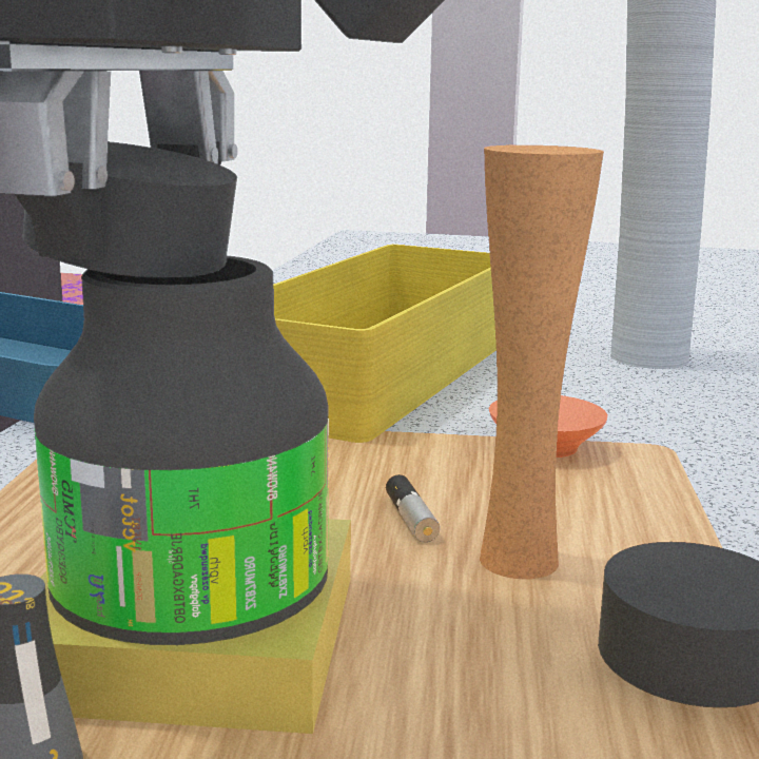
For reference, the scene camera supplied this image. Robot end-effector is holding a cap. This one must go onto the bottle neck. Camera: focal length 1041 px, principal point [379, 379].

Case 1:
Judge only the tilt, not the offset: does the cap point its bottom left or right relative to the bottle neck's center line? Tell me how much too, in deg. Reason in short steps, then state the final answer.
Bottom at [126, 248]
20 mm back along its center line: [134, 178]
If it were straight, that would be at [122, 177]
The difference has a component of 11.1 px right
At about 3.7 px/mm, that's 11.1 / 3.7 = 3.0 mm
Its back end leans asin(3.0 / 20) = 9° that way, so its bottom points left
Answer: Left, 9°
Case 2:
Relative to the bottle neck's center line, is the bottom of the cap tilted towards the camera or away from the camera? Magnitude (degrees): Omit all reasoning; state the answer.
Away, 5°
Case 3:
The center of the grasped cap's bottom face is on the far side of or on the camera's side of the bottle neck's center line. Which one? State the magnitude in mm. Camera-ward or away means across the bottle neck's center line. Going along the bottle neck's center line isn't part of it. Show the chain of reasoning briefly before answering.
Bottom at [126, 248], bottle neck at [178, 269]
Gap along the axis ≈ 4.9 mm
Pushed straight on, it lands at [127, 265]
Its miss has a component of 4.7 px away from the camera
Scale that way ≈ 0.65 px/mm
Offset = 4.7 / 0.65 = 7.2 mm
Answer: Far side, 7.2 mm
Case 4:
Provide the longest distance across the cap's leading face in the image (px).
204 px
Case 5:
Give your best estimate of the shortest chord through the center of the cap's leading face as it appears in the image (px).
50 px
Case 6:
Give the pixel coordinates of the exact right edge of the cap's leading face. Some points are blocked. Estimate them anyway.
[225, 260]
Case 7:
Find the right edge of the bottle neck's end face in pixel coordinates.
[268, 267]
